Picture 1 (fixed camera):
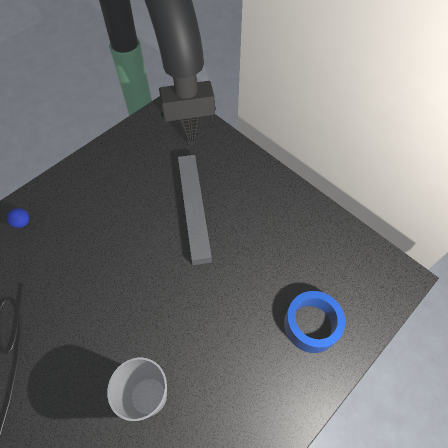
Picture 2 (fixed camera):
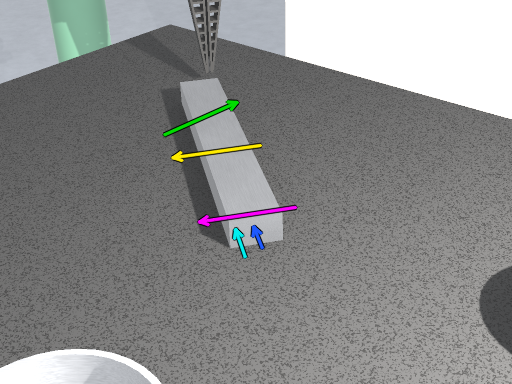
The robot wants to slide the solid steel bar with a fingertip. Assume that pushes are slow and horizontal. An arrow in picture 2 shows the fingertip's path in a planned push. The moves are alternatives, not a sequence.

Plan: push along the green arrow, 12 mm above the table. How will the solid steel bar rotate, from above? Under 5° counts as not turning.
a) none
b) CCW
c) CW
c

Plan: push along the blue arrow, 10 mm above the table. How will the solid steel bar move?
It slides along with almost no turn.

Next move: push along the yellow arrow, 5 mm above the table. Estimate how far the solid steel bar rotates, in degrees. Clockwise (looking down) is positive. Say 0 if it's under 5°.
-26
